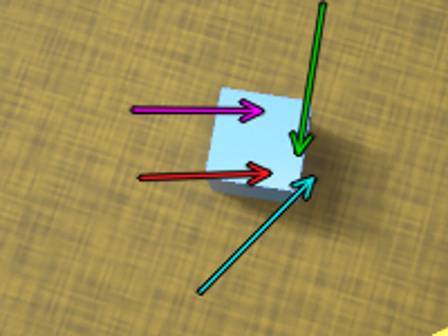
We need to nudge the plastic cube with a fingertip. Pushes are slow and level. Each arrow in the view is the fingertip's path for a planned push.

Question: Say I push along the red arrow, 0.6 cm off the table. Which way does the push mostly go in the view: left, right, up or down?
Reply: right

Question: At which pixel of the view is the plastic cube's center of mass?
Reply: [260, 148]

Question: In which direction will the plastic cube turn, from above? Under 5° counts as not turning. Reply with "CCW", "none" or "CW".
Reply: CCW
